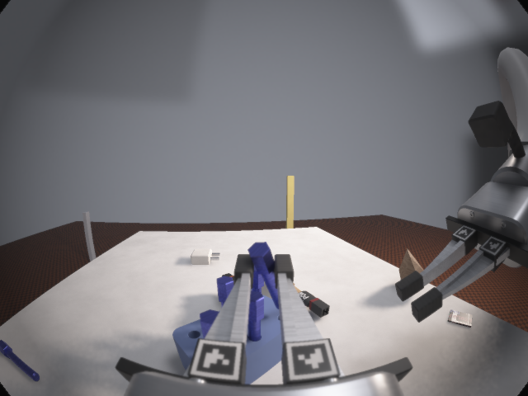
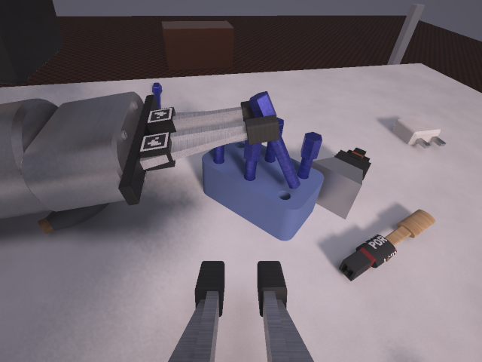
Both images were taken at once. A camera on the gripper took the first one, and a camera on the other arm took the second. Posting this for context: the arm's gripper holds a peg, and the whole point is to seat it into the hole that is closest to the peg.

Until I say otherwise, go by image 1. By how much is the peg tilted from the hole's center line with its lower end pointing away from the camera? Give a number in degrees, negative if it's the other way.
+28
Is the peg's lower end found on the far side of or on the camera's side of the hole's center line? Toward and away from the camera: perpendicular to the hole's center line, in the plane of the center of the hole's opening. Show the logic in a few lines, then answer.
Image 1: lower end at [280, 305], hole at [283, 317]
Image 2: lower end at [295, 186], hole at [284, 195]
Let g be the gap along the axis, d the offset away from image 1's camera, and s the offset to the right in image 1
s ≈ -2.1 mm
In image 1 it looks 10.1 mm out along the axis: 0.78 g + 0.63 d + 0.01 s = 10.1
In image 2 it looks 6.1 mm across the axis (right is positive): 0.96 d + 0.28 s = 6.1
Solving: g = 7.3 mm, d = 7.0 mm
So: far side
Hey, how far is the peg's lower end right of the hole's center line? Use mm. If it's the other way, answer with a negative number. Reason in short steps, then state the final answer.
Lower end at [280, 305], hole at [283, 317]
Gap along the axis ≈ 7.4 mm
Pushed straight in, it lands at [280, 312]
Its miss has a component of 2.7 px left
Scale that way ≈ 1.24 px/mm
Offset = 2.7 / 1.24 = 2.2 mm
So: -2.2
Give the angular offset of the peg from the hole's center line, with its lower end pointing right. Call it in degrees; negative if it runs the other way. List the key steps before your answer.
Lower end at [280, 305]
50 mm back along its center line: [266, 270]
If it were straight, that would be at [282, 248]
The difference has a component of 14.0 px left
At about 1.49 px/mm, that's 14.0 / 1.49 = 9.4 mm
Its upper end leans asin(9.4 / 50) = 11° that way, so its lower end points right
So: +11
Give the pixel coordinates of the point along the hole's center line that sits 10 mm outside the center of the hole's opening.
[283, 308]
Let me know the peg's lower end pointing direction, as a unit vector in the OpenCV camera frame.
[0.24, 0.83, 0.51]
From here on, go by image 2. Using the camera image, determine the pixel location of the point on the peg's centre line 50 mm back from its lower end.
[270, 125]
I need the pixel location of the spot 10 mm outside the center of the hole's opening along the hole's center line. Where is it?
[286, 185]
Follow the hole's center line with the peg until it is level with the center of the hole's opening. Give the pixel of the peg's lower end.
[293, 193]
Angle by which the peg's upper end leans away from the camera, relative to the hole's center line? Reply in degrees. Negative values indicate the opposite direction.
+3
